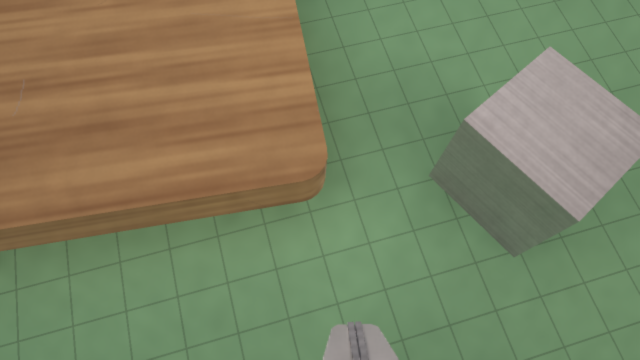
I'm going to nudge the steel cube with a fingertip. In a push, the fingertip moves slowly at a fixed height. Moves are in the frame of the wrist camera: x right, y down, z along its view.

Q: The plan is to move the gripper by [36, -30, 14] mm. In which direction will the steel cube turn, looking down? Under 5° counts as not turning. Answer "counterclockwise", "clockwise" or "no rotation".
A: no rotation

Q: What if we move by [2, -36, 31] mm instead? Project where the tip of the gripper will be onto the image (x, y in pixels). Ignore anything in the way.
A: [351, 163]
